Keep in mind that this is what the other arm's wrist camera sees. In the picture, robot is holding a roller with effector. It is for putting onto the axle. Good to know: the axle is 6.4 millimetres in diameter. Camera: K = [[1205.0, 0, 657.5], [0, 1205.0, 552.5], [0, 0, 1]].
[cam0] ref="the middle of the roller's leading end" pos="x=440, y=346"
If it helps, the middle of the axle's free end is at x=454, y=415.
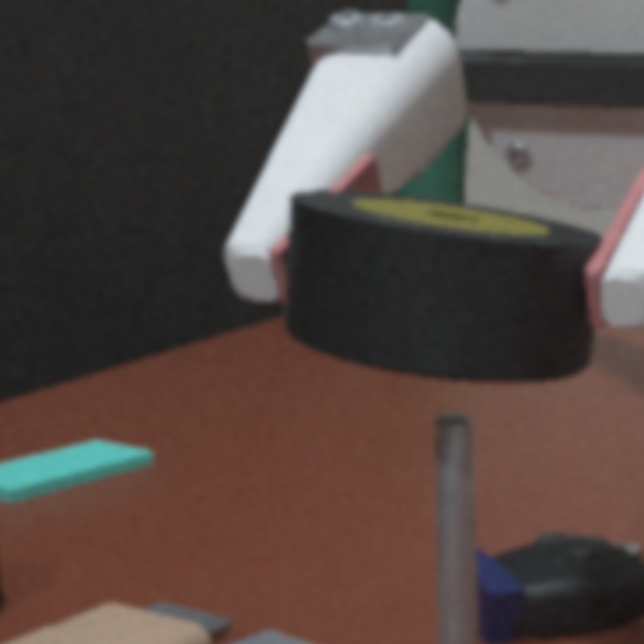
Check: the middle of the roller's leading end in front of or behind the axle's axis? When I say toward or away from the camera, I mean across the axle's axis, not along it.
in front

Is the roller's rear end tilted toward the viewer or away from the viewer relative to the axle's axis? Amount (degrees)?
2° toward

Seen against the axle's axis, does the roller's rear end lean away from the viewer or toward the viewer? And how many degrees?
2° toward
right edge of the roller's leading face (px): x=589, y=364
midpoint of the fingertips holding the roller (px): x=433, y=289
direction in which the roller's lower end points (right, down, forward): [-0.15, 0.93, 0.34]
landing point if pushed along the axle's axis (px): x=442, y=433
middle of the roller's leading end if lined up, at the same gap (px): x=452, y=332
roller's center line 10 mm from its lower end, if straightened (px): x=439, y=275
